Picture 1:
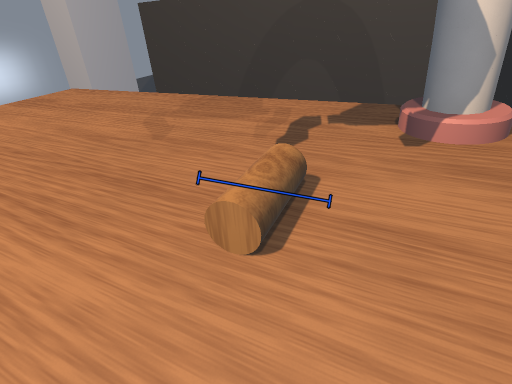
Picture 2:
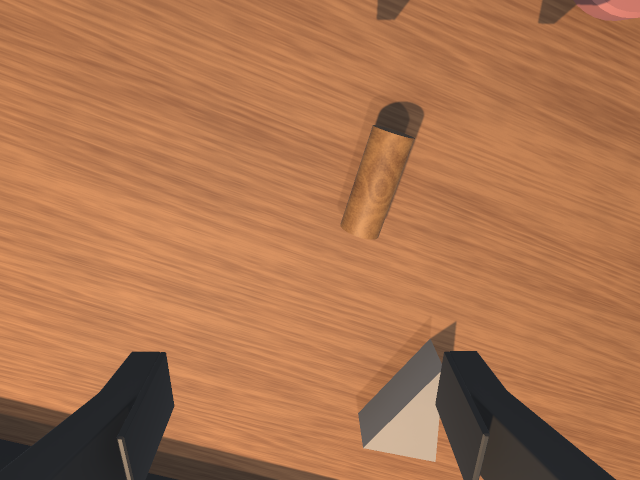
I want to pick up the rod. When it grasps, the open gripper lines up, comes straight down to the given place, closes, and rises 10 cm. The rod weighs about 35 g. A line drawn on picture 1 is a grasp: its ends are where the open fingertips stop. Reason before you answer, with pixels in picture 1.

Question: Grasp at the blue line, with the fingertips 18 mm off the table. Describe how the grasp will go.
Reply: Open fingertips: (198, 177) and (329, 201)
Way in: clear.
The fingers overlap it by 13 mm from their tips.
Width at the pads: 30 mm
Once gripped, the pads press on it about 15° from head-on.
Weight: about 35 g
Center of mass: (262, 191), 1 mm horizontally from the middle of where it's gripped
The pads can hold that.
Answer: It's held firmly, and lifts cleanly.
